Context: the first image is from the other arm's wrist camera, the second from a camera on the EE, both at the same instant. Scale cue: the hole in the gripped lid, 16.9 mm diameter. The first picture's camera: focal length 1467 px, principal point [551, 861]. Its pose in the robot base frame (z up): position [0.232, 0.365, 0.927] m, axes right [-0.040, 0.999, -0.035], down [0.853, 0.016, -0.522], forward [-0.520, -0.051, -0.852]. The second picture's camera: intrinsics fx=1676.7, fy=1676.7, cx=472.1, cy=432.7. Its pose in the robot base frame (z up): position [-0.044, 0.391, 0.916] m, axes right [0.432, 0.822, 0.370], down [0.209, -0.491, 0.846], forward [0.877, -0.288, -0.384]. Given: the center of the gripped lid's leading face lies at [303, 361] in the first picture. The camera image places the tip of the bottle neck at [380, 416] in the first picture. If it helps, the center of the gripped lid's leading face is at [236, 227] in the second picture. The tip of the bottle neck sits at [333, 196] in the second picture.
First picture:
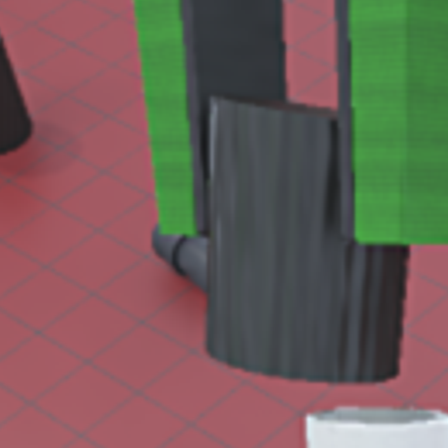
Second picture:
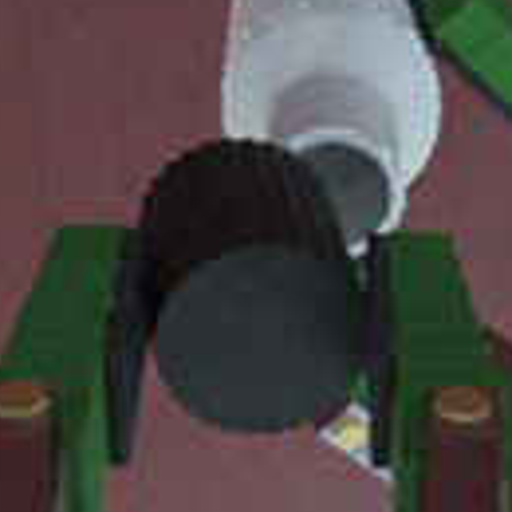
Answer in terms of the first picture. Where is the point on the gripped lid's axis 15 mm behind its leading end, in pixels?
[311, 216]
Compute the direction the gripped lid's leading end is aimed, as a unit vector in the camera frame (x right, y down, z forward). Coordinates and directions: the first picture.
[-0.14, 0.87, 0.47]
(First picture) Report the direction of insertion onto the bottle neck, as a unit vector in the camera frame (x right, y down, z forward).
[-0.02, 0.92, 0.40]
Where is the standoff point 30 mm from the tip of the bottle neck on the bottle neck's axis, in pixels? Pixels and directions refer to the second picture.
[336, 332]
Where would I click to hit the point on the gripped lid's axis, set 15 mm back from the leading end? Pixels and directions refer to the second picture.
[252, 293]
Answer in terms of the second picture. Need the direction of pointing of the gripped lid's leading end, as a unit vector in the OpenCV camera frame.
[-0.22, -0.54, 0.81]
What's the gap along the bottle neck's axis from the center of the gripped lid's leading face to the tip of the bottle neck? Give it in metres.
0.0050 m
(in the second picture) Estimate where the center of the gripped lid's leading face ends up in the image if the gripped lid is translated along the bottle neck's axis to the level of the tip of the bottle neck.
[238, 207]
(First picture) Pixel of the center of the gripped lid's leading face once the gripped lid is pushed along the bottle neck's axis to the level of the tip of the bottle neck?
[305, 408]
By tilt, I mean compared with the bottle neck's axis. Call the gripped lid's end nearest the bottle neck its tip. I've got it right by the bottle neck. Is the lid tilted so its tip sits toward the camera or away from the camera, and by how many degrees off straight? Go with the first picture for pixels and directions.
Tip away from the camera, 6°
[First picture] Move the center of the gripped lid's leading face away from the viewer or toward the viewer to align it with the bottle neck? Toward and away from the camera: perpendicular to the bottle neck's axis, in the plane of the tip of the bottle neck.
toward
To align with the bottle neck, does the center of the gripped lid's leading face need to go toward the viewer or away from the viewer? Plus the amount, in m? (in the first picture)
0.0069 m toward
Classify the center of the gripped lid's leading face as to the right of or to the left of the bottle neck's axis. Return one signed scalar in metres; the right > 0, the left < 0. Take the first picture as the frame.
-0.0082
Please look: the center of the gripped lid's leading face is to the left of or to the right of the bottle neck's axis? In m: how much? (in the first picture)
0.0082 m left
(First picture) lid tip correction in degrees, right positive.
6
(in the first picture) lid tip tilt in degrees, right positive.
-6
